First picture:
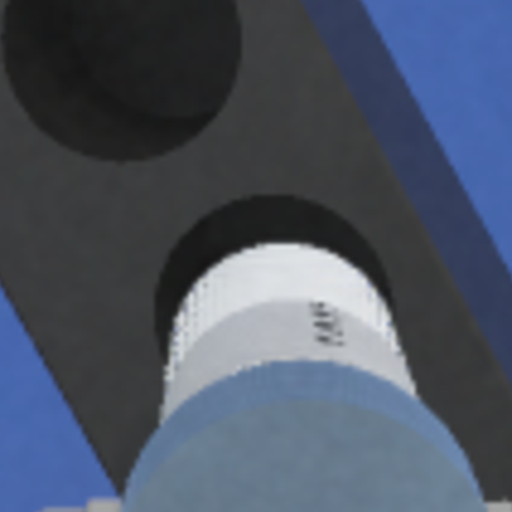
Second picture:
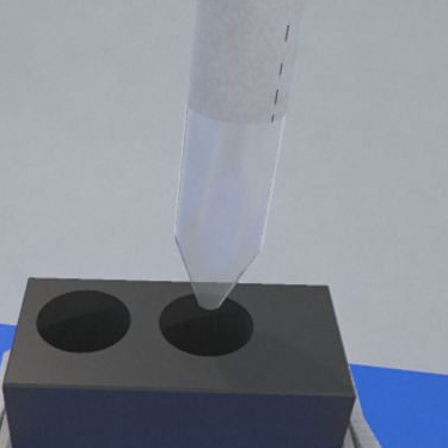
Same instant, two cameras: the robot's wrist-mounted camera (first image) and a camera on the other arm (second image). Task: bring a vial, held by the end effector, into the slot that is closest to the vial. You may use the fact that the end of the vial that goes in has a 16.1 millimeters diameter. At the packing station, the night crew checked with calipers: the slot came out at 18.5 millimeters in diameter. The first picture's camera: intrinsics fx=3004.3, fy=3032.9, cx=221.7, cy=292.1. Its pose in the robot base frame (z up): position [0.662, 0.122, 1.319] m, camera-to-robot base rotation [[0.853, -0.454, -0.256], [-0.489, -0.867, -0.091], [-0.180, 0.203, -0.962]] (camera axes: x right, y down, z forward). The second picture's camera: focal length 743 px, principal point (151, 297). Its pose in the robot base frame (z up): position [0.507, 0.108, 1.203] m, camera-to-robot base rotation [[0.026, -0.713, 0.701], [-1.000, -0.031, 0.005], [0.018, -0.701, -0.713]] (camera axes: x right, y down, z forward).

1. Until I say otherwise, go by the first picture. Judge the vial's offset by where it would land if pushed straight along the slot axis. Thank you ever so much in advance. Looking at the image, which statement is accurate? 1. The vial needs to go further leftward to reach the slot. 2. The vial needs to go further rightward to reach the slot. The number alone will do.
1
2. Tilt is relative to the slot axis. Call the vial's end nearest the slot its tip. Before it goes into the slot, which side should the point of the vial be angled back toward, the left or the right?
It should be angled back toward the right.
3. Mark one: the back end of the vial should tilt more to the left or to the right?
left
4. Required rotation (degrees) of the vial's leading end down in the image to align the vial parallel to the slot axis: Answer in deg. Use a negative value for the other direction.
0
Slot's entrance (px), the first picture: (273, 314)
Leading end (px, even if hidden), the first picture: (280, 323)
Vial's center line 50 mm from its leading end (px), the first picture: (294, 465)
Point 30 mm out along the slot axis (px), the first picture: (235, 387)
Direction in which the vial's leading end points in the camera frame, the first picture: [0.00, -0.16, 0.99]
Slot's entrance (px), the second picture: (206, 323)
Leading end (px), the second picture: (209, 303)
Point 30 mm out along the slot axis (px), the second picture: (217, 191)
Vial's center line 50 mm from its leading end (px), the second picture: (245, 38)
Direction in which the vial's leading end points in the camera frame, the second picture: [-0.07, 0.82, 0.57]
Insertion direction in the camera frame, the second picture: [-0.01, 0.77, 0.64]
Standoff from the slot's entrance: 4.4 mm
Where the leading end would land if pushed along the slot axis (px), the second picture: (207, 320)
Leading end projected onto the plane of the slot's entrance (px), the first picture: (285, 314)
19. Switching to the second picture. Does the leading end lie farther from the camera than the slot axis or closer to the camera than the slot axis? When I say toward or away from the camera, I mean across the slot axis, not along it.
Farther
